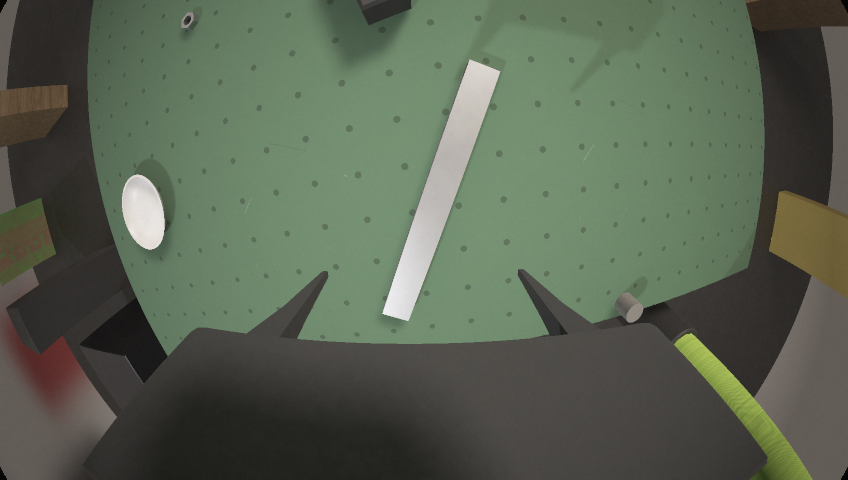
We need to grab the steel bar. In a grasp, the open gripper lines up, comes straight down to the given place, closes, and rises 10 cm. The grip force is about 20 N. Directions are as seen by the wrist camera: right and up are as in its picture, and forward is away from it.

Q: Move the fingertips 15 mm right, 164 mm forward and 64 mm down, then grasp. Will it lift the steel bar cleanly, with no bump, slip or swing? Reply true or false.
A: false
